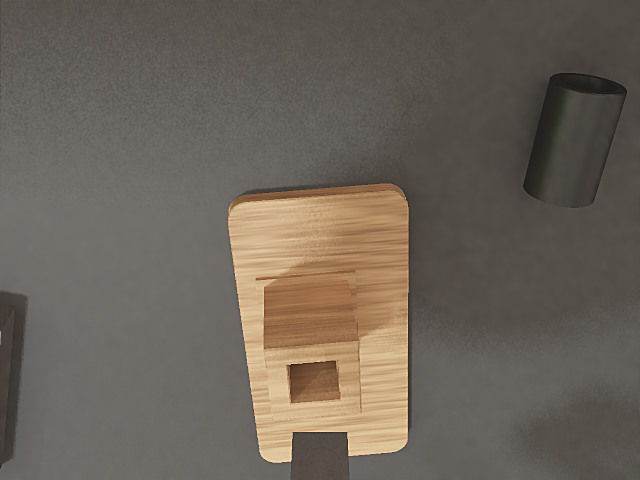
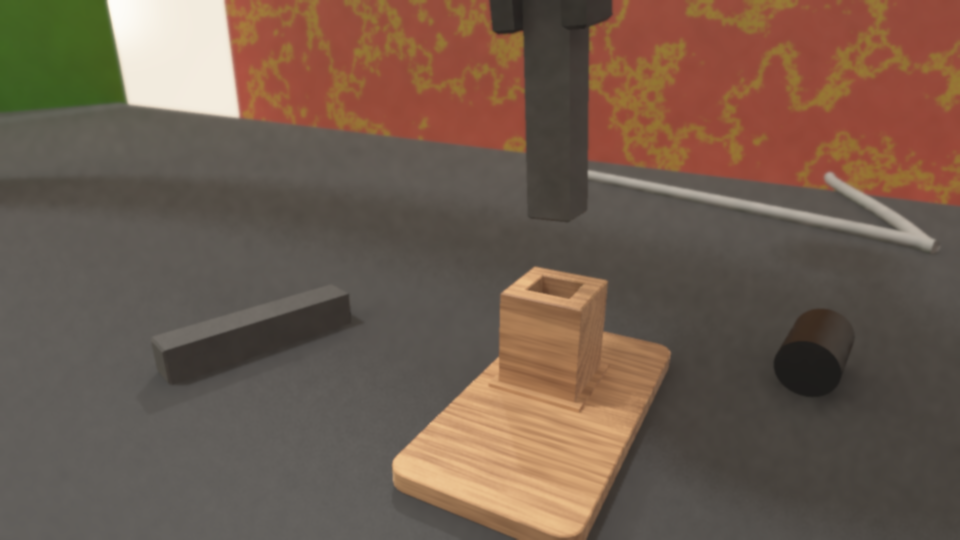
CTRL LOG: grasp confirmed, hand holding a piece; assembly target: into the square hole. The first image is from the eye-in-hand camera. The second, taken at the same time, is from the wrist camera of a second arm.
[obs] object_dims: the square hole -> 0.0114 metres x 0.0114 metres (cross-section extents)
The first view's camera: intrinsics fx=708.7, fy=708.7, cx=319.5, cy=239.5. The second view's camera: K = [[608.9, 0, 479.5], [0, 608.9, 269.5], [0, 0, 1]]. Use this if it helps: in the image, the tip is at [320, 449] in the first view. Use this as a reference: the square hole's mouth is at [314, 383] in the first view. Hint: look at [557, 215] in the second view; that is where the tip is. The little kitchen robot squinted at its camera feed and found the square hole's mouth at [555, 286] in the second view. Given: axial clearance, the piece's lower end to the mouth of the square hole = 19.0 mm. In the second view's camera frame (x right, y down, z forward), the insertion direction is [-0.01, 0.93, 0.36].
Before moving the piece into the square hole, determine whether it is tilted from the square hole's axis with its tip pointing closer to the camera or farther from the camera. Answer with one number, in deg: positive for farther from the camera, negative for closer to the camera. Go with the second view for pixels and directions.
-1

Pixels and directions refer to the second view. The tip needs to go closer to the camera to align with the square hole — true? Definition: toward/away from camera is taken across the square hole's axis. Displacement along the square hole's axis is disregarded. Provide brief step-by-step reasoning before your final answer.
The second view: tip at [557, 215], square hole at [555, 286]
The first view: tip at [320, 449], square hole at [314, 383]
Let g be the gap along the axis, d the offset away from the second view's camera, and s the offset to the right in the second view
s ≈ -0.4 mm
In the second view it looks 17.1 mm out along the axis: 0.92 g + 0.38 d = 17.1
In the first view it looks 13.2 mm out along the axis: 0.65 g - 0.71 d - 0.26 s = 13.2
Solving: g = 19.0 mm, d = -1.0 mm
=> no

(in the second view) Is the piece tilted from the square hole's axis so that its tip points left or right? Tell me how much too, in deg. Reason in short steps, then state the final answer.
Tip at [557, 215]
30 mm back along its center line: [557, 86]
If it were straight, that would be at [565, 86]
The difference has a component of 8.0 px left
At about 4.47 px/mm, that's 8.0 / 4.47 = 1.8 mm
Its rear end leans asin(1.8 / 30) = 3° that way, so its tip points right
=> right, 3 deg

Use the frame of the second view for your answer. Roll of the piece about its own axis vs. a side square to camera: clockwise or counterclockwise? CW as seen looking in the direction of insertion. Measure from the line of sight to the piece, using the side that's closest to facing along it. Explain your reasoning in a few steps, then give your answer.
Across its tip, its midline runs from [540, 213] to [576, 217]
Square to the camera, that would run from [538, 216] to [577, 215]
So it's rolled about 25° clockwise
=> clockwise

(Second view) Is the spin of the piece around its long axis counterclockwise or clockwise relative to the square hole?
clockwise
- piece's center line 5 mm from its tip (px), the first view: [320, 468]
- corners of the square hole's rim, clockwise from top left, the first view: [287, 365], [338, 361], [340, 400], [291, 404]
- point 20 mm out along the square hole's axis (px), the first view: [319, 448]
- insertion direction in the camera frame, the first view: [-0.06, -0.49, 0.87]
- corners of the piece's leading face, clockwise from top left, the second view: [531, 218], [548, 209], [584, 212], [568, 222]
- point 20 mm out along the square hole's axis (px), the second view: [559, 210]
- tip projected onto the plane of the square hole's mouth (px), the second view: [553, 287]
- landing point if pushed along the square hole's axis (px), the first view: [314, 387]
